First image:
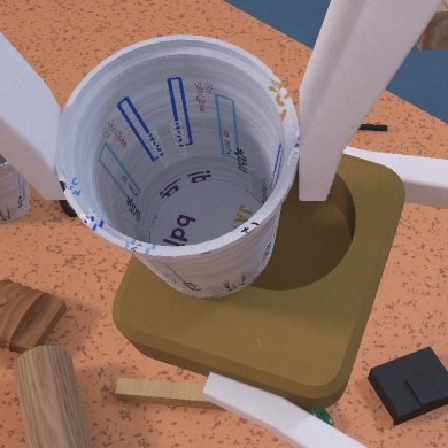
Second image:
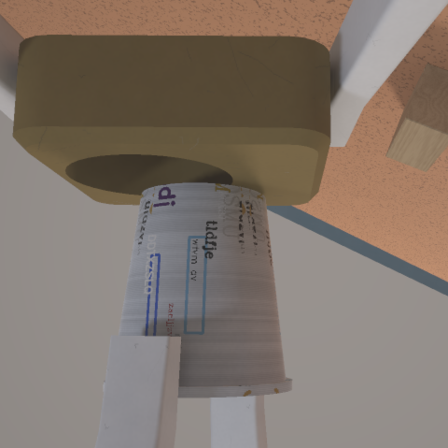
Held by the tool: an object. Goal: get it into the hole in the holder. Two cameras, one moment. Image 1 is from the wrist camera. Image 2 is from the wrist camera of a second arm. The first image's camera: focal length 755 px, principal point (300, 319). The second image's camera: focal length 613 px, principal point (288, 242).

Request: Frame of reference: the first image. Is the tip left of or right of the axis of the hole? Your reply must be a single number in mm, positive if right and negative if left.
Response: -16
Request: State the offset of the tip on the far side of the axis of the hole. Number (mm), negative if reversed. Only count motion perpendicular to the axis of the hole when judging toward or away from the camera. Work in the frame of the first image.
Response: -1
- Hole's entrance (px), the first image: (279, 217)
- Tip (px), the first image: (210, 236)
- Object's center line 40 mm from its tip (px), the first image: (180, 150)
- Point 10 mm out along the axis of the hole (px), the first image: (277, 199)
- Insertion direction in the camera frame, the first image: [0.01, 0.27, 0.96]
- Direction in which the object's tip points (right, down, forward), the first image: [0.01, 0.27, 0.96]
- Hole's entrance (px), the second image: (151, 178)
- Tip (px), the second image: (204, 197)
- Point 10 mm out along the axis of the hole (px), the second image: (149, 224)
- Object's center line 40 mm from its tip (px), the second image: (200, 373)
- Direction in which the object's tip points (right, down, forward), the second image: [0.00, -0.99, 0.15]
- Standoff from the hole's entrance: 1 mm
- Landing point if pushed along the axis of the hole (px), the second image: (204, 192)
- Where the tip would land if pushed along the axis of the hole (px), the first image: (211, 238)
